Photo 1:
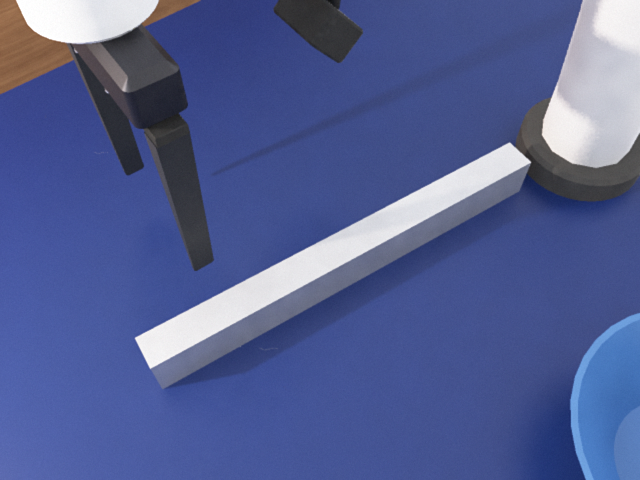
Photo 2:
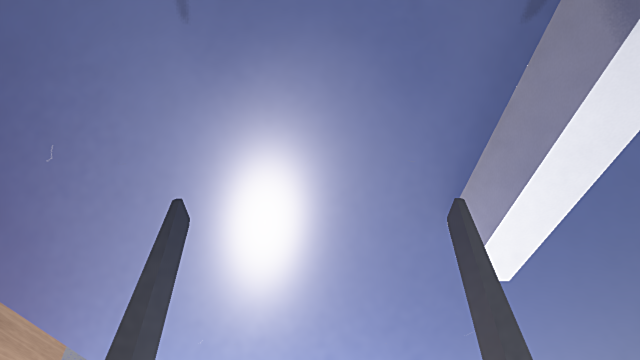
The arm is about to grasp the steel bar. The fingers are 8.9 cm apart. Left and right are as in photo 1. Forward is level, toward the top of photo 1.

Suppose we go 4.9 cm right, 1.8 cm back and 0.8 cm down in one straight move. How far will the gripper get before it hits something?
About 2.5 cm
